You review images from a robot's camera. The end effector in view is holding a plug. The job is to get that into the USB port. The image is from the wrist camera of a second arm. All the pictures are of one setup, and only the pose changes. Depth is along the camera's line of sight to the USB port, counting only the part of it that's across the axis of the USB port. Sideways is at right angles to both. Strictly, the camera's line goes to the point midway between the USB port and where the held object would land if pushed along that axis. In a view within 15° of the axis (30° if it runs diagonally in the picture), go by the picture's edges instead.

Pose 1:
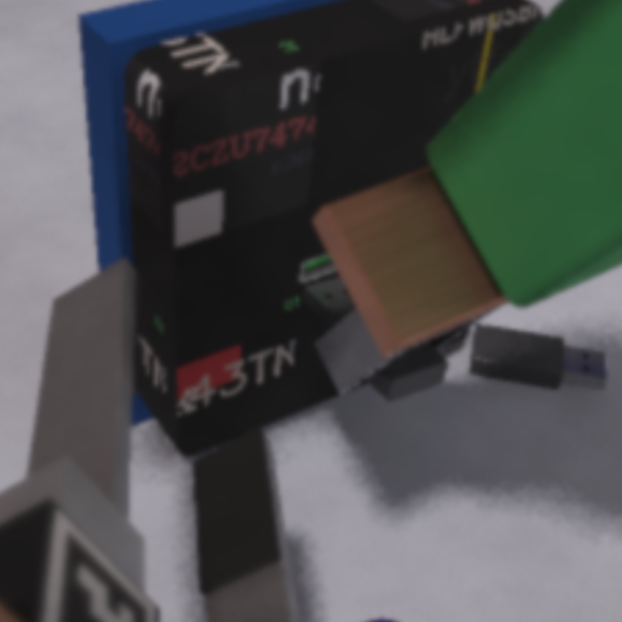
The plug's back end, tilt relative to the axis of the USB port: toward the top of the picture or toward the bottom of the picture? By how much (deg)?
0°

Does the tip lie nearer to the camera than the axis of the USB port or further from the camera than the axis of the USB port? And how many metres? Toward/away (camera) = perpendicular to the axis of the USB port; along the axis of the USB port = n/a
further, 0.0057 m

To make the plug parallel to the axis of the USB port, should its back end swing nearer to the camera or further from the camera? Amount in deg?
0°

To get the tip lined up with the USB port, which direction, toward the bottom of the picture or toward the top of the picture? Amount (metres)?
up, 0.0043 m

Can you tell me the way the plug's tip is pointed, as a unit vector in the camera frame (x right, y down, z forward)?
[-0.49, -0.58, 0.66]

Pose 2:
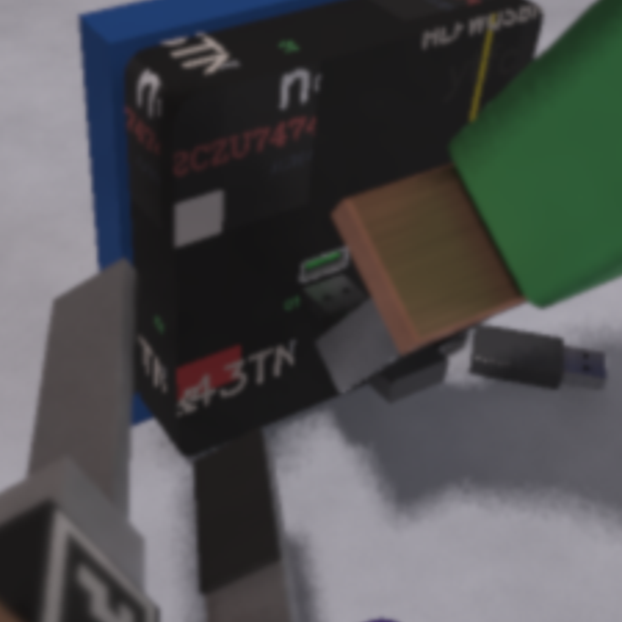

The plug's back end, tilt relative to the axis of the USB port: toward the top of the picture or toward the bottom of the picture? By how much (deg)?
0°

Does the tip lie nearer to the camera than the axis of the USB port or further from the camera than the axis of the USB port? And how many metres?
further, 0.0048 m

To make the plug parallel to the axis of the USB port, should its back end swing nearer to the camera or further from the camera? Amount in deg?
0°

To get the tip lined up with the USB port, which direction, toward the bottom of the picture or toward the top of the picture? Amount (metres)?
up, 0.0044 m

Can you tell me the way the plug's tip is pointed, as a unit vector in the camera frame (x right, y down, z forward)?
[-0.49, -0.57, 0.66]

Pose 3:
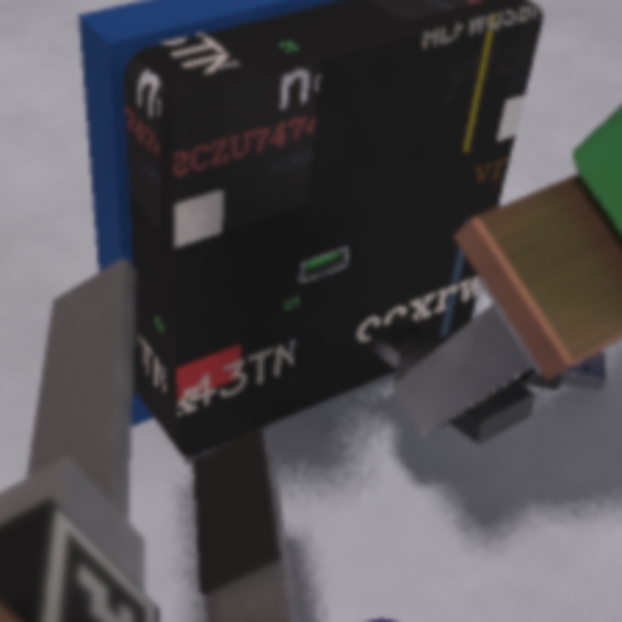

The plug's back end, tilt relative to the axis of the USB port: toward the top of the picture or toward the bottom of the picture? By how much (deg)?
up, 6°

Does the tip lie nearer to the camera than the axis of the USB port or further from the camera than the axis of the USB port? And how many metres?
further, 0.0086 m

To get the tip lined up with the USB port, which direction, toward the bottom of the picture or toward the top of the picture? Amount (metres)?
up, 0.0008 m

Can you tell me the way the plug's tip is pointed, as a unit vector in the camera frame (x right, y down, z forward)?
[-0.54, -0.50, 0.68]

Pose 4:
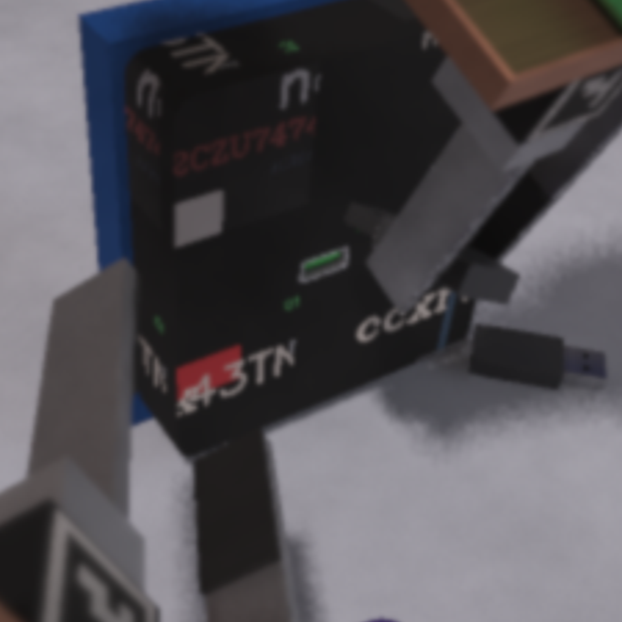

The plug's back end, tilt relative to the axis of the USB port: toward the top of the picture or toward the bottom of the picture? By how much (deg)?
up, 8°

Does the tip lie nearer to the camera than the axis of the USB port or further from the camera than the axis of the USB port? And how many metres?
nearer, 0.0149 m

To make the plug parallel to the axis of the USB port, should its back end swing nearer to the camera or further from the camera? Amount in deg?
further, 5°

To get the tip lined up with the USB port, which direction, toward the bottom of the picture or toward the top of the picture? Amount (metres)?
down, 0.0144 m

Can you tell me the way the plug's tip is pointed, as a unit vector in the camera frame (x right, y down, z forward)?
[-0.53, -0.43, 0.73]

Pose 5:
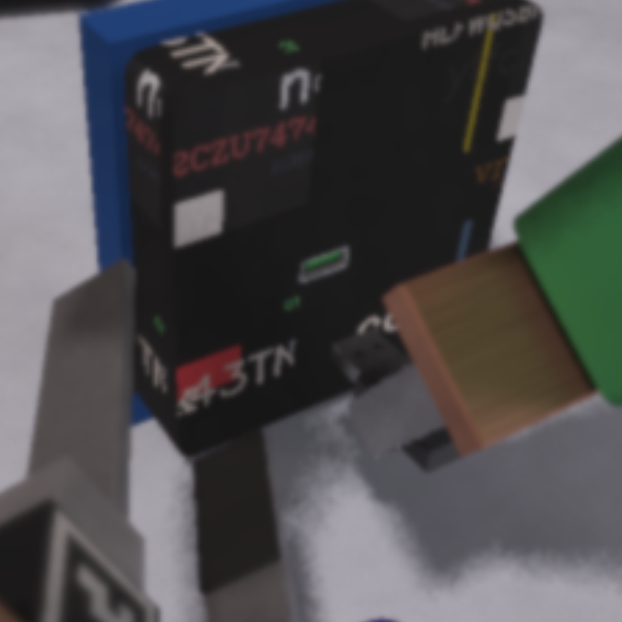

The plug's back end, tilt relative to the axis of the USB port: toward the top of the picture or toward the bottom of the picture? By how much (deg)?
0°

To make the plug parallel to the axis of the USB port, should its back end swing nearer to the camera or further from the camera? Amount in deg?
0°

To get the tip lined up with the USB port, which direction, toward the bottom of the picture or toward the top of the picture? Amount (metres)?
up, 0.0084 m

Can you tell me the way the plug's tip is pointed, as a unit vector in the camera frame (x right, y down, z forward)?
[-0.49, -0.58, 0.66]

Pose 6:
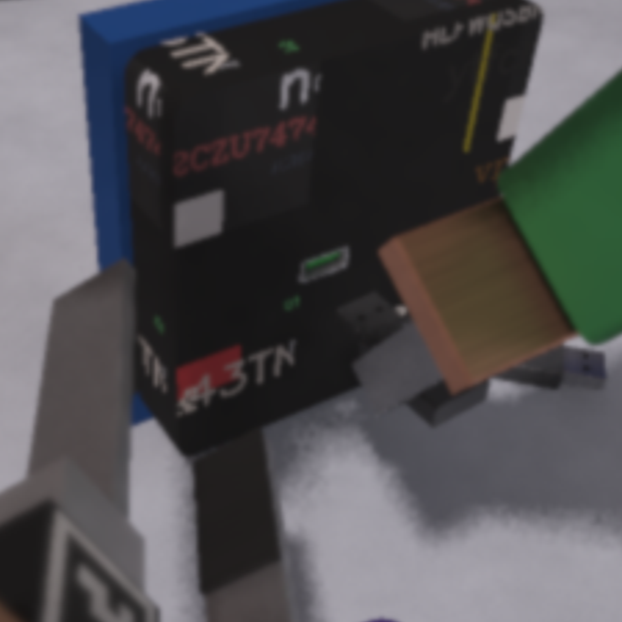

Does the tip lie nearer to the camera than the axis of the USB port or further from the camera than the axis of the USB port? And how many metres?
further, 0.0080 m

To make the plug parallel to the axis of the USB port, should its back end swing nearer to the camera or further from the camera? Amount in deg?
nearer, 3°

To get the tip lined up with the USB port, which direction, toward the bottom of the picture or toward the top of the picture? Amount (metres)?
up, 0.0023 m

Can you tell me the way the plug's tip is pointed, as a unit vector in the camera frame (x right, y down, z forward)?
[-0.53, -0.58, 0.62]
